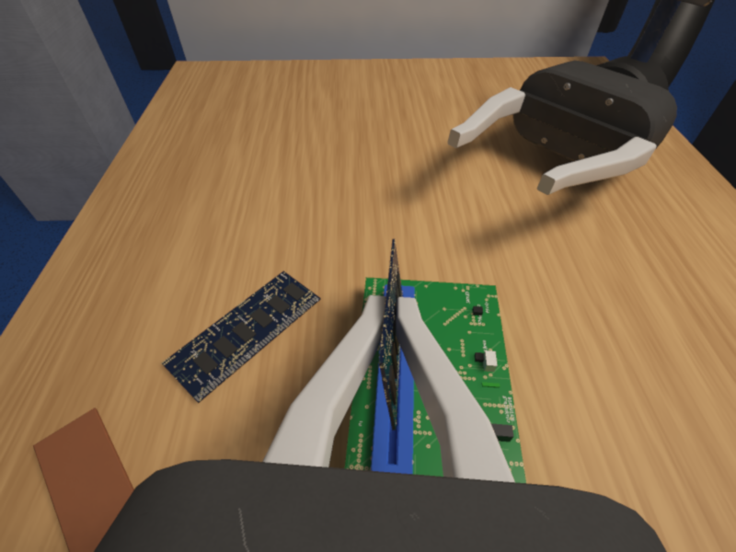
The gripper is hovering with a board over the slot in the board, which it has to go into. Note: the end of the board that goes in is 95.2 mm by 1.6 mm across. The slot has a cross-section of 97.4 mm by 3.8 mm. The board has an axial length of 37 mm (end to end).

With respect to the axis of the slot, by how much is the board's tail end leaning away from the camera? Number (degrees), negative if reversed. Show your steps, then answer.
Leading end at [398, 349]
30 mm back along its center line: [390, 299]
If it were straight, that would be at [402, 313]
The difference has a component of 15.1 px further from the camera
At about 1.8 px/mm, that's 15.1 / 1.8 = 8.4 mm
Its tail end leans asin(8.4 / 30) = 16° that way, so its leading end points nearer to the camera
=> 16
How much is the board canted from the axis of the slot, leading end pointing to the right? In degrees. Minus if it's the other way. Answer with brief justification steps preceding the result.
Leading end at [398, 349]
30 mm back along its center line: [390, 299]
If it were straight, that would be at [402, 313]
The difference has a component of 13.6 px to the left
At about 2.24 px/mm, that's 13.6 / 2.24 = 6.1 mm
Its tail end leans asin(6.1 / 30) = 12° that way, so its leading end points to the right
=> 12
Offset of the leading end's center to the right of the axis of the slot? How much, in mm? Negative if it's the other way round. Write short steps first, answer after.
Leading end at [398, 349], slot at [396, 366]
Gap along the axis ≈ 19.0 mm
Pushed straight in, it lands at [396, 367]
Its miss has a component of 0.3 px to the right
Scale that way ≈ 1.89 px/mm
Offset = 0.3 / 1.89 = 0.2 mm
=> 0.2
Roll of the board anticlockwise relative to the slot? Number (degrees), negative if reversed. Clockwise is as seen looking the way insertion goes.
0
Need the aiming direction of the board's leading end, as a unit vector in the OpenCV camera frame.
[0.16, 0.84, 0.52]
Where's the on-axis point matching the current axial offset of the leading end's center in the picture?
[398, 348]
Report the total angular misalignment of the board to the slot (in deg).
20
